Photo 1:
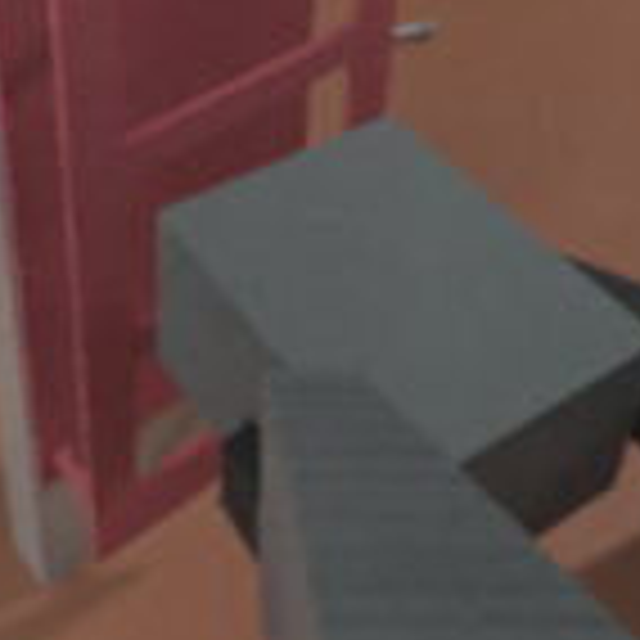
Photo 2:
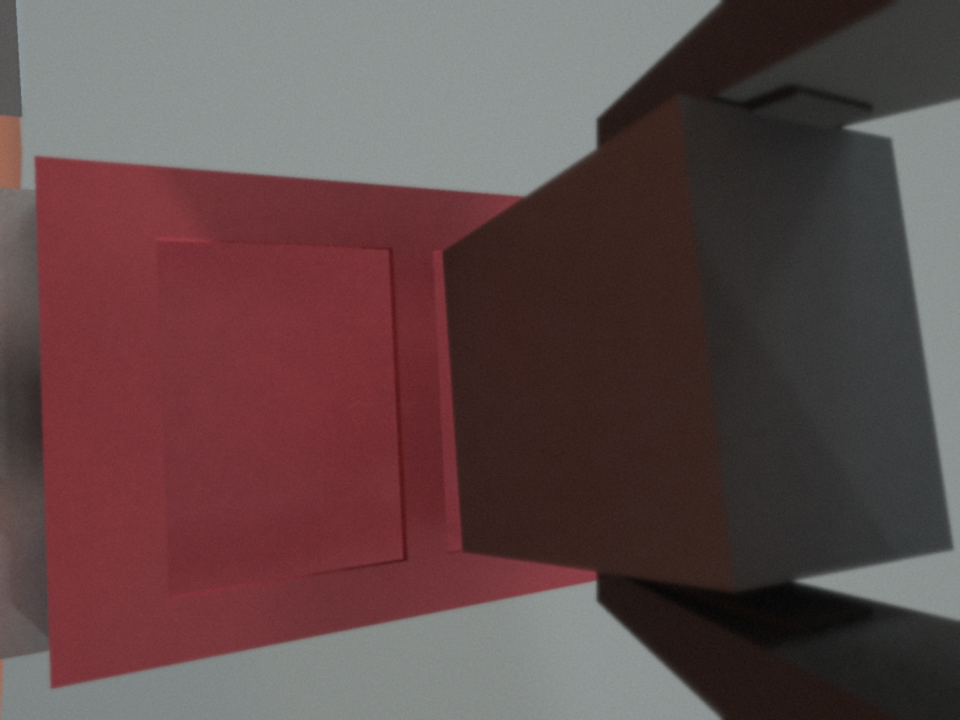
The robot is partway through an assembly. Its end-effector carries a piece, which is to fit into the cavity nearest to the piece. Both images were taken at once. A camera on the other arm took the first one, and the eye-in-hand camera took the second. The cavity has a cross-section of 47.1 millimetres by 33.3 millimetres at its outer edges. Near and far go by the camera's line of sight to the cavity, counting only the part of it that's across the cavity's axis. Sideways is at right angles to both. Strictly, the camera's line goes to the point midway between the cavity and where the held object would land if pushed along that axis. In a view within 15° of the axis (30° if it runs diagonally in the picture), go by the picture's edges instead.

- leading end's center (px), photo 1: [274, 232]
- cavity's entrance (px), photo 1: [246, 195]
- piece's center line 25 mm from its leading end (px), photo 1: [378, 342]
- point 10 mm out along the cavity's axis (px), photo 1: [288, 231]
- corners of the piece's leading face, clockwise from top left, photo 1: [158, 211], [390, 114], [371, 249], [156, 353]
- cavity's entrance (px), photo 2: [532, 395]
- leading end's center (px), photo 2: [540, 395]
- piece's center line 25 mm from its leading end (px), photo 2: [643, 373]
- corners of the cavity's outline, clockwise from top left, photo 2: [432, 249], [605, 256], [621, 526], [447, 554]
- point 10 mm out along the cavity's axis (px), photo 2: [566, 394]
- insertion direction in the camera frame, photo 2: [-0.47, 0.06, 0.88]
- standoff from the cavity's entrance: 6.9 mm
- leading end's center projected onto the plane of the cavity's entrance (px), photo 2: [517, 396]
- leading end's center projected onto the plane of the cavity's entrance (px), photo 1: [246, 208]
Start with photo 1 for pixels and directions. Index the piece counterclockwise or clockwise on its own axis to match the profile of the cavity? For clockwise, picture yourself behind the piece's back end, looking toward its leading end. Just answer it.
counterclockwise
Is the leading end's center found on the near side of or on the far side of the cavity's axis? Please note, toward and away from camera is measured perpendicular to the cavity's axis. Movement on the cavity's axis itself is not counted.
far side
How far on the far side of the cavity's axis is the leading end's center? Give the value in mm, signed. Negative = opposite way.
2.3
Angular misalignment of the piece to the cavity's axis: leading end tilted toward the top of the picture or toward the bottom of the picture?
up
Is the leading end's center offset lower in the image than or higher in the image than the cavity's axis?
lower
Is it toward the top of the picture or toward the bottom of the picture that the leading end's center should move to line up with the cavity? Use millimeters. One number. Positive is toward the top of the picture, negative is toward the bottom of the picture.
1.6
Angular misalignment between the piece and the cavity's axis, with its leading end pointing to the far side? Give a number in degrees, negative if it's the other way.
3
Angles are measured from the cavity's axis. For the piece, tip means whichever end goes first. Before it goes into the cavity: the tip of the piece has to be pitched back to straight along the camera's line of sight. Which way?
Toward the lens
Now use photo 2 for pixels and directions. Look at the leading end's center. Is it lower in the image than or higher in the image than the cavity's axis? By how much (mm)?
0.1 mm lower
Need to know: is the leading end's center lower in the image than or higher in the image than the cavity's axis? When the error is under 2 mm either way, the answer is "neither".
neither
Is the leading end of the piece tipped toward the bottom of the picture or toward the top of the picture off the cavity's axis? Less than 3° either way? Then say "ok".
down
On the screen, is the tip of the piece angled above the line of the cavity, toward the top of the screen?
No
